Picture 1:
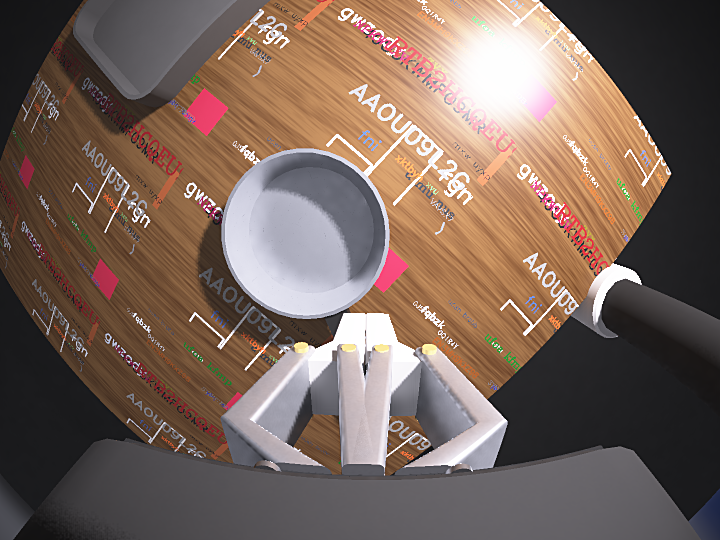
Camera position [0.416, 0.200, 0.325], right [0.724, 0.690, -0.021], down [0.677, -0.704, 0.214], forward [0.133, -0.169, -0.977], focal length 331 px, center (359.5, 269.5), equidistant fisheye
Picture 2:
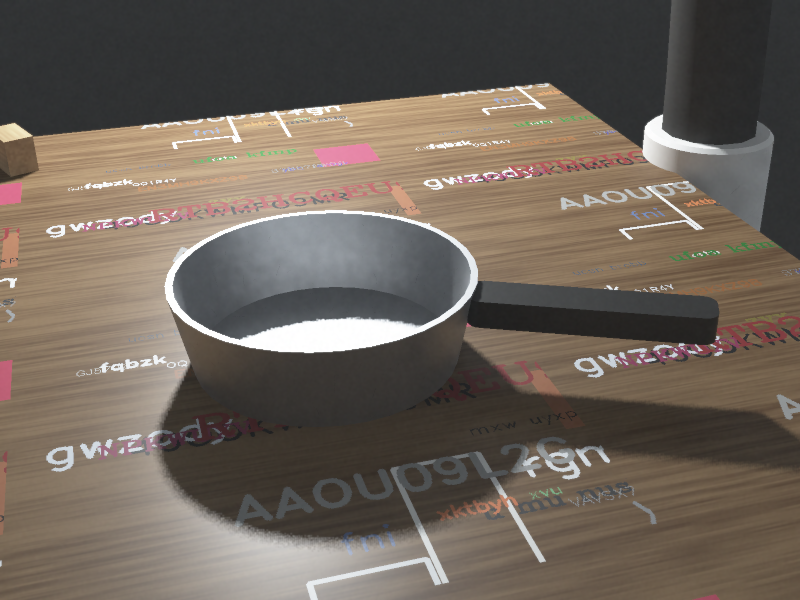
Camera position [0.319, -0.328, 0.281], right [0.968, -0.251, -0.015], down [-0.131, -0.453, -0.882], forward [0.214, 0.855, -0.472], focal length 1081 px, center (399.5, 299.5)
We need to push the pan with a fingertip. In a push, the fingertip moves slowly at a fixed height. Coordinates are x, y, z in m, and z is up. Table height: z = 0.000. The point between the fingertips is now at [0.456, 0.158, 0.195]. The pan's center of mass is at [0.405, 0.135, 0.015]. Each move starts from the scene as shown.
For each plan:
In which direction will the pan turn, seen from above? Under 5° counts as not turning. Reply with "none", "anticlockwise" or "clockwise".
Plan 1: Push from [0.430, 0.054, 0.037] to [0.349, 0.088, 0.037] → clockwise
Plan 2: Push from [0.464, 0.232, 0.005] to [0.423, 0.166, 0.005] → none
